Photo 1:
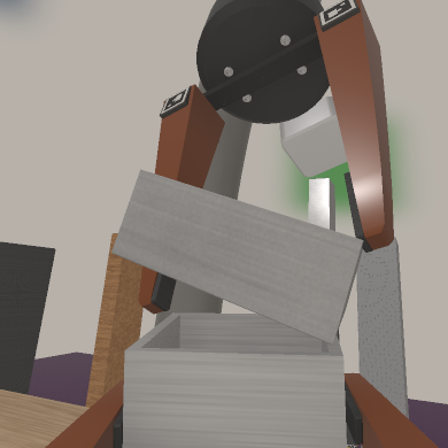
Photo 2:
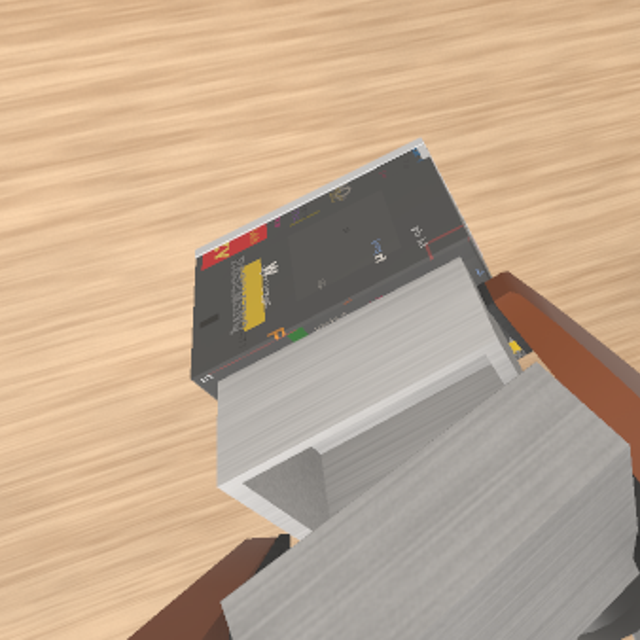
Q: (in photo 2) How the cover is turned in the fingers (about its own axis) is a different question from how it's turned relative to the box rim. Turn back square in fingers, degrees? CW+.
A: +13°
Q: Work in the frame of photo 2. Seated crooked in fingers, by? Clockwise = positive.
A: -13°
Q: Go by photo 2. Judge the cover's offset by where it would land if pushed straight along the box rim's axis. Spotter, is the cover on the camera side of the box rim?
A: No
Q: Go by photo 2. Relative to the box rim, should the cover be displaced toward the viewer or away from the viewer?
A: Toward the viewer
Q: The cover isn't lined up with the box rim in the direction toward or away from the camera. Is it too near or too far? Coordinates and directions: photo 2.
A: Too far
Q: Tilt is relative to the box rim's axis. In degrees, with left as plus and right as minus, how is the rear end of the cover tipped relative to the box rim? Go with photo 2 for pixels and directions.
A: -17°
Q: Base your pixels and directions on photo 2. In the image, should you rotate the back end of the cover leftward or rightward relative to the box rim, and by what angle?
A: Leftward, 17°
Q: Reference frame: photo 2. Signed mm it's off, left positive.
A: -0.9 mm
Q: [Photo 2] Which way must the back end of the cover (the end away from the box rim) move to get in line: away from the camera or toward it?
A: Away from the camera
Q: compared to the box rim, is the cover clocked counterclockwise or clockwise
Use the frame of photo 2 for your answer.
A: clockwise
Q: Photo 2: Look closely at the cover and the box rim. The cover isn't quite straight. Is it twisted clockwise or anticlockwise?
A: clockwise
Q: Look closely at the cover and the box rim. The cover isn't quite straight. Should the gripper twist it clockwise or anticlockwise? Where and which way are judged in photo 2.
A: anticlockwise
